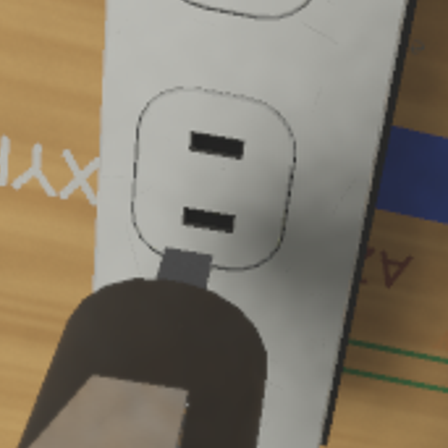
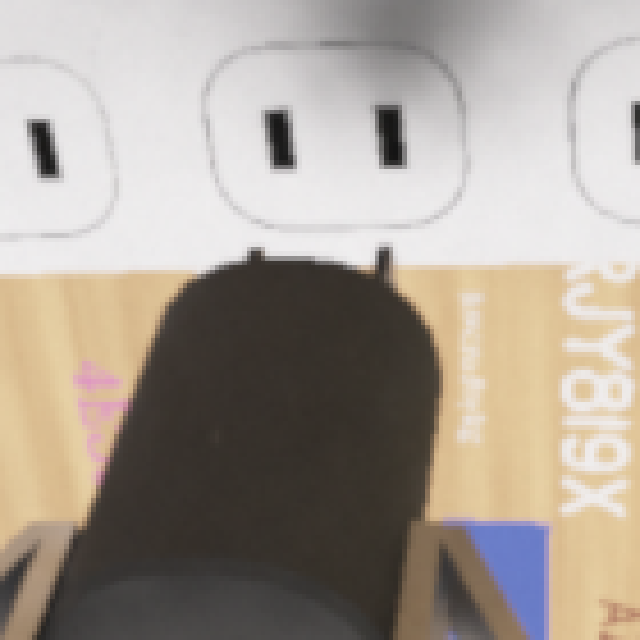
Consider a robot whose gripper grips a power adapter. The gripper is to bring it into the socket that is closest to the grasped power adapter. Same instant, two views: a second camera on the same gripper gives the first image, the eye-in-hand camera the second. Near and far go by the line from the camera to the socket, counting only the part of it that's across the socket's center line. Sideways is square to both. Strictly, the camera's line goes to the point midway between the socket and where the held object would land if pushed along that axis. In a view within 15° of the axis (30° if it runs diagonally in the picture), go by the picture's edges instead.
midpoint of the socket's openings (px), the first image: (212, 183)
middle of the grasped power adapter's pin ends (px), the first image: (184, 294)
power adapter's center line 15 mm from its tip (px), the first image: (167, 358)
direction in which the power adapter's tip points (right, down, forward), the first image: [-0.02, -0.61, 0.80]
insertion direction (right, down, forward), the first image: [-0.02, -0.59, 0.81]
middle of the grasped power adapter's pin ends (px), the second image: (324, 270)
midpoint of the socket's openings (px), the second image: (334, 138)
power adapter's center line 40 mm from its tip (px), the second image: (255, 544)
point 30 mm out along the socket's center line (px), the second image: (285, 284)
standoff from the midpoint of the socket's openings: 27 mm
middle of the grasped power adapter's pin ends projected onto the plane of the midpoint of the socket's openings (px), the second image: (364, 139)
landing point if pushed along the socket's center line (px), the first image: (208, 203)
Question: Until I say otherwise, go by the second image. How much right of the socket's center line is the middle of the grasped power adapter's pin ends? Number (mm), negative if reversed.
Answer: 3
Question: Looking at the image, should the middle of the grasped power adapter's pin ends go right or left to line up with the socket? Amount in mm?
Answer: left, 3 mm
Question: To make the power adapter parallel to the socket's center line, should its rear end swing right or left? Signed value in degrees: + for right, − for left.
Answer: -1.1
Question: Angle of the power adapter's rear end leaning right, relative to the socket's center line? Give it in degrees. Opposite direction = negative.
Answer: 1.1
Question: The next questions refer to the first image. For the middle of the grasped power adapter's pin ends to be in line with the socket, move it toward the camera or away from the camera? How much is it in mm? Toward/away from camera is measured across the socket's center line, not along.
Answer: toward, 3 mm
